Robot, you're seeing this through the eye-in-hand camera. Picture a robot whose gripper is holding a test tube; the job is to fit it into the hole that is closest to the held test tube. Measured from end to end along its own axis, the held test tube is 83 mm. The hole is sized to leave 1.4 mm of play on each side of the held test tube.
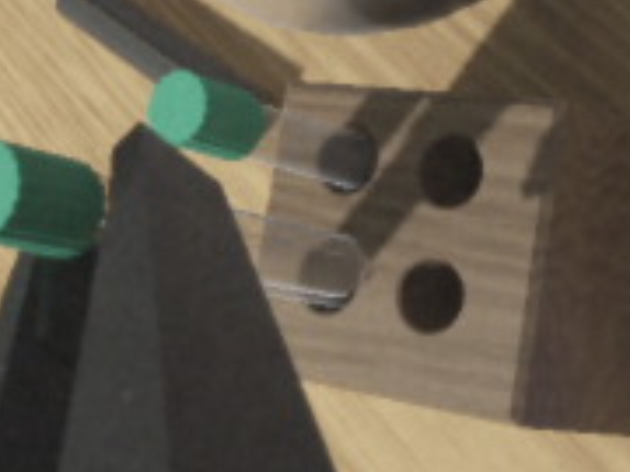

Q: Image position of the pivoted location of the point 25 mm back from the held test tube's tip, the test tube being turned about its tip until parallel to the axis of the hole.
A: (269, 252)
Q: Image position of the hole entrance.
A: (430, 294)
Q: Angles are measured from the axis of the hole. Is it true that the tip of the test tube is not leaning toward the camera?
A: Yes
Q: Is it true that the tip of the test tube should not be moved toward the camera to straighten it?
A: No
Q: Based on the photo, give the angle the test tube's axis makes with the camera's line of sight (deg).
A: 31°
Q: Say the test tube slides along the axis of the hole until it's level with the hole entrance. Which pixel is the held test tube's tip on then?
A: (441, 287)
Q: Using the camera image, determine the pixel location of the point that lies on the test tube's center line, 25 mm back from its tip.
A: (275, 252)
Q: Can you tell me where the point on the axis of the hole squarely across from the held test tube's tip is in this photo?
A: (354, 279)
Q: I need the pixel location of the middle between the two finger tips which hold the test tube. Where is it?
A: (124, 199)
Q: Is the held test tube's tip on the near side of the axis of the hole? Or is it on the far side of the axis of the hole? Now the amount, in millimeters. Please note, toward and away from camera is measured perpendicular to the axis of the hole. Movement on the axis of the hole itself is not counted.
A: near side, 1.9 mm
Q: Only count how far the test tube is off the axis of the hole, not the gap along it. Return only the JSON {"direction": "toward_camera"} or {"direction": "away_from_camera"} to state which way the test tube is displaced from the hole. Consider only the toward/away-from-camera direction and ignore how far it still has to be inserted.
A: {"direction": "toward_camera"}
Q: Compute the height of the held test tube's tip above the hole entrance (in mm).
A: 22.4 mm
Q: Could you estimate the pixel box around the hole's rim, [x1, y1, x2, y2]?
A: [398, 257, 462, 332]
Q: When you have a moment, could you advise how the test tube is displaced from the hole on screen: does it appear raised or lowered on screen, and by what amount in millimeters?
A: Raised, 1.5 mm
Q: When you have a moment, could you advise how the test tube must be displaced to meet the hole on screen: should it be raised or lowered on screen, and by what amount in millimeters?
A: Lowered, 1.5 mm
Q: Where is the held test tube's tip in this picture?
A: (367, 272)
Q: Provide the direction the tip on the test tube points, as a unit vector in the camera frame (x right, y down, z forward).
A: [0.56, 0.23, 0.79]
